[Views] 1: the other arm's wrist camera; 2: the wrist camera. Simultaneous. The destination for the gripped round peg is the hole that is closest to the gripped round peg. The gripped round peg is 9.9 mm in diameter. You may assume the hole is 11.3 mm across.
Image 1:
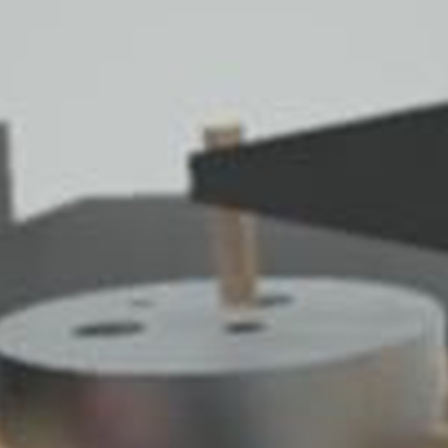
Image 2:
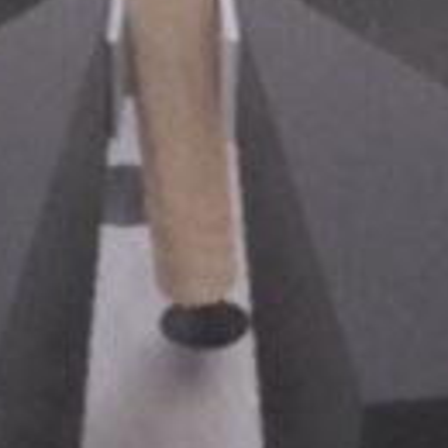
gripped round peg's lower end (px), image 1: [239, 303]
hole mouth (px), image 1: [243, 327]
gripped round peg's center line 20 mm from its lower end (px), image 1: [231, 223]
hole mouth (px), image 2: [205, 322]
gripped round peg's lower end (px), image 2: [197, 283]
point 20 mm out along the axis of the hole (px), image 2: [207, 186]
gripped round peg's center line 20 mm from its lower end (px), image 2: [182, 140]
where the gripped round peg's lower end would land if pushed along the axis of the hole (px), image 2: [196, 321]
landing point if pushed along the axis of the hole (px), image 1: [241, 328]
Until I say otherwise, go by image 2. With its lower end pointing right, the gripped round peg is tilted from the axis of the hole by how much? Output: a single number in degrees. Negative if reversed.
5
